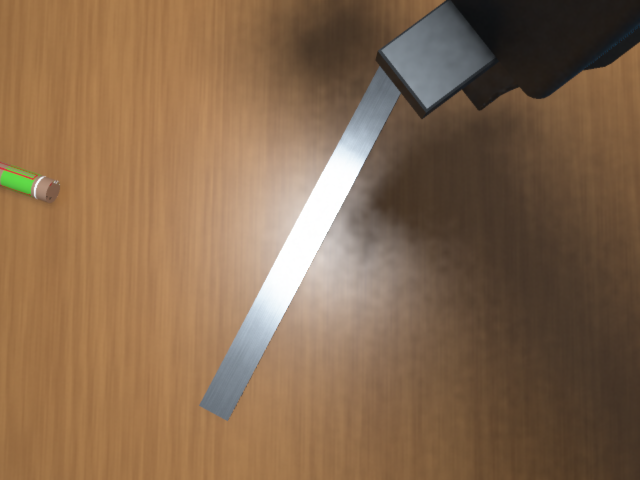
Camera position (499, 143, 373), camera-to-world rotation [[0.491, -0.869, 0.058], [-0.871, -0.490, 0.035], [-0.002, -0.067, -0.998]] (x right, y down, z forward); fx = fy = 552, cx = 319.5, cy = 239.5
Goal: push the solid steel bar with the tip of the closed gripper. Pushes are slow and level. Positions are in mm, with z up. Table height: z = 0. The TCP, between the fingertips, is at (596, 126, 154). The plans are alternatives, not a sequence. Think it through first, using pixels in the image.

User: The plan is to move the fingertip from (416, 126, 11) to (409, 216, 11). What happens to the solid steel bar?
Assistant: Center of mass: (309, 233)
Path: (280, 403) to (155, 343)
Looking along the push, its line passes 108 mm left of the center of mass.
Pushing on the left turns it clockwise.
Answer: It slides, and turns clockwise by about 25° (seen from above).

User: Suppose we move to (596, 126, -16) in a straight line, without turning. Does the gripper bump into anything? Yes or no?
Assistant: Path of the gripper's tip: (475, 91) to (409, 171)
Height above the table: 154 mm to -16 mm
After 154 mm, a finger hits the table at (412, 157).
Answer: Yes

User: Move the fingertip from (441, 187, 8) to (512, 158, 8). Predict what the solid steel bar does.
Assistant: Center of mass: (309, 233)
Path: (219, 321) to (310, 250)
Looking along the push, its line passes 10 mm right of the center of mass.
Pushing on the right turns it counterclockwise.
Answer: It slides, and turns counterclockwise by about 10° (seen from above).

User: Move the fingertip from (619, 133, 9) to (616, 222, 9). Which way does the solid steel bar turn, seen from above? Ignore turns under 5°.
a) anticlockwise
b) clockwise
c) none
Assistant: Center of mass: (309, 233)
Path: (422, 129) to (304, 69)
Looking along the push, its line passes 97 mm right of the center of mass.
Pushing on the right turns it counterclockwise.
Answer: a

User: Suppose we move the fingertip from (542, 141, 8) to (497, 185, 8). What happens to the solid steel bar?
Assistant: Center of mass: (309, 233)
Path: (355, 222) to (264, 249)
Looking along the push, its line passes 2 mm left of the center of mass.
That leaves almost no lever to turn it.
Answer: It slides along with almost no turn.
